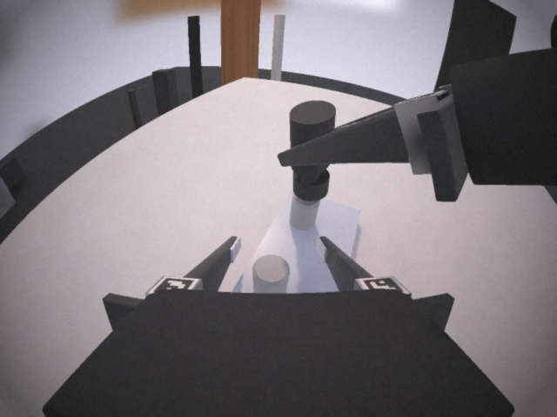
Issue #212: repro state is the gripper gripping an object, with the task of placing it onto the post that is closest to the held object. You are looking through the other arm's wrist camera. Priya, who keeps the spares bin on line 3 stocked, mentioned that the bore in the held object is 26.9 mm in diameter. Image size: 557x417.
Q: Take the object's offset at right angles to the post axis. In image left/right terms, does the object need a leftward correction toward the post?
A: Yes
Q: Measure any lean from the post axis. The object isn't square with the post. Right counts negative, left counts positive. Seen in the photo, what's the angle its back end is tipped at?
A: 6°
